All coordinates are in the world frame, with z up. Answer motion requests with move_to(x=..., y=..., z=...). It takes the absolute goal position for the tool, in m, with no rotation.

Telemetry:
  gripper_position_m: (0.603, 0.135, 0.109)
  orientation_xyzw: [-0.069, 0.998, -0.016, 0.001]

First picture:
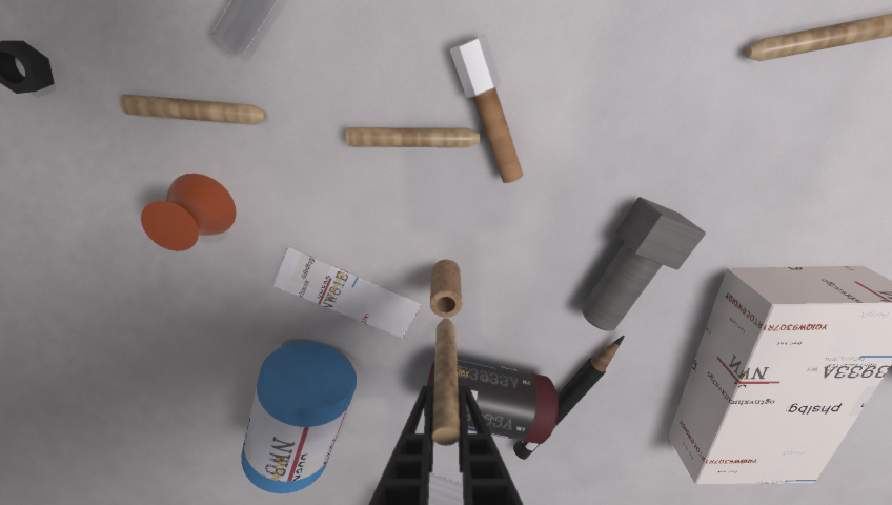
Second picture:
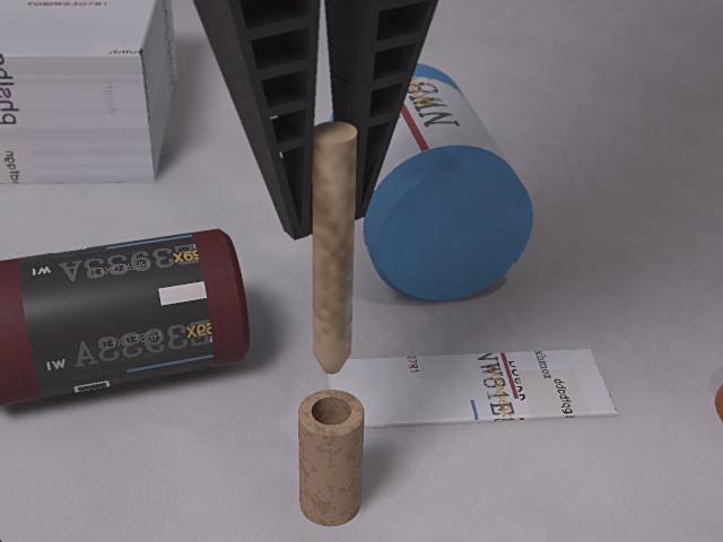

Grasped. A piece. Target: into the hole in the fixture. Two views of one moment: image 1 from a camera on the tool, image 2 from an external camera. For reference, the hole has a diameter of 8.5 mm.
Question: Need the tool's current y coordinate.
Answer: 0.135
